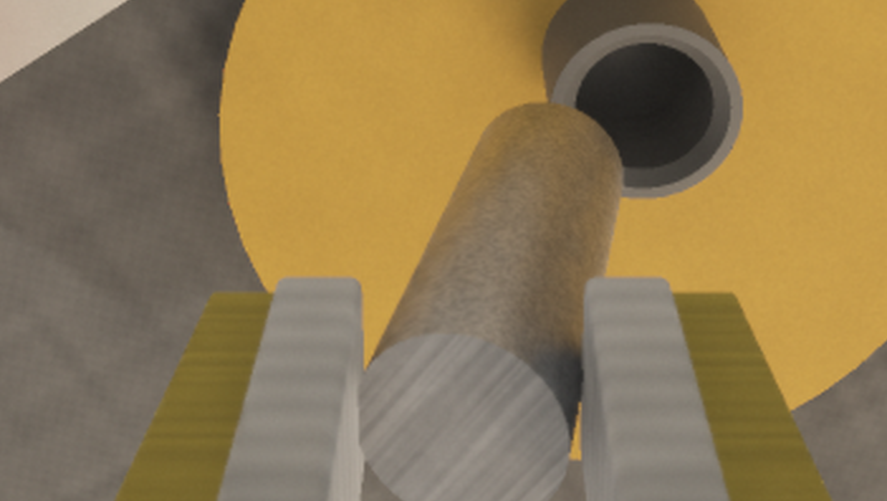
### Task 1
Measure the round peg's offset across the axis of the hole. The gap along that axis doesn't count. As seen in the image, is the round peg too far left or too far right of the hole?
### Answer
Too far left

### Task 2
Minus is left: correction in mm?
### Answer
11.1 mm

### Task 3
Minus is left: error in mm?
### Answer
-11.1 mm

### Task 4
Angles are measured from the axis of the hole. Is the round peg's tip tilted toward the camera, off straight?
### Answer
No.

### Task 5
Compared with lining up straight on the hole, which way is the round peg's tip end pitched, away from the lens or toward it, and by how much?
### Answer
Away from the lens, 5°

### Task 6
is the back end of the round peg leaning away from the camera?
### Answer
no

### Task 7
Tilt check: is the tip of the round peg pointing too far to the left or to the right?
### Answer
right
